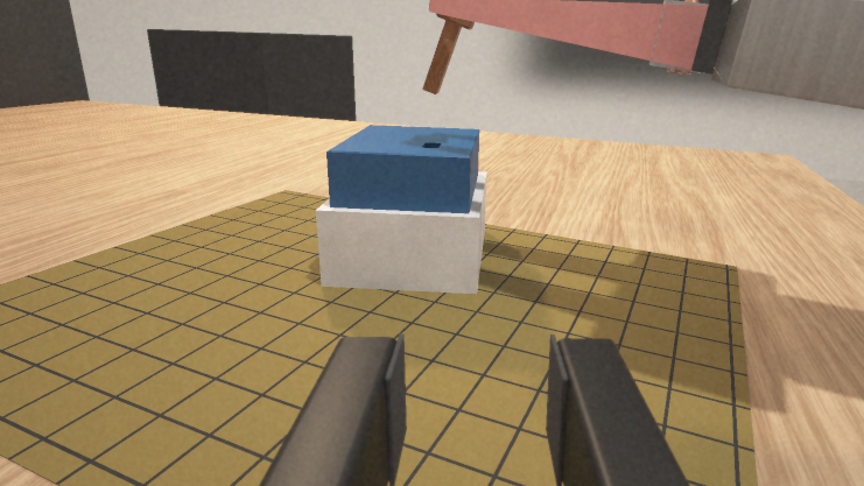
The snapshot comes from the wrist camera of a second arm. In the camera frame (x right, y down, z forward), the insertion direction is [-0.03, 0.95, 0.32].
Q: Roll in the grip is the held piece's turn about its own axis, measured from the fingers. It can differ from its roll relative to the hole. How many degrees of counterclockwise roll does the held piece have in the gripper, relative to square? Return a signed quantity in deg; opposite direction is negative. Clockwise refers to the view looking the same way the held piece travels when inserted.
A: 23
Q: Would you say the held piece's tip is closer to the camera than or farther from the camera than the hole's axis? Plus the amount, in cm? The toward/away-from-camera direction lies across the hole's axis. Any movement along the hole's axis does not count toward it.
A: Can't tell exactly from this view: somewhere between 0.70 cm closer and 0.60 cm farther. A closer look or another angle would help.
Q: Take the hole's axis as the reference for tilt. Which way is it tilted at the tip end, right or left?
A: left
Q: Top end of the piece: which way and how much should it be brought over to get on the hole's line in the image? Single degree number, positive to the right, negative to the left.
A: -19°
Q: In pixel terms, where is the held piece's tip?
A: [430, 91]
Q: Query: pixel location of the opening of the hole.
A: [431, 145]
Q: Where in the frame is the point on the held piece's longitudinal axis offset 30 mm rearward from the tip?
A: [451, 30]
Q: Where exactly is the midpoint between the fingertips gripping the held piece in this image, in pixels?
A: [447, 8]
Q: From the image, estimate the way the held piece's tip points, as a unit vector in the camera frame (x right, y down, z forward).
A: [-0.36, 0.88, 0.30]
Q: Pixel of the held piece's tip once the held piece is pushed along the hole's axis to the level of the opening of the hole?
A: [430, 146]
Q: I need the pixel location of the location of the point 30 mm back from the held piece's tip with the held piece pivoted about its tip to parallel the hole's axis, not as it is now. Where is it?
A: [430, 26]
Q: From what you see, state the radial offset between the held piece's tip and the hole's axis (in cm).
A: 0.19 cm
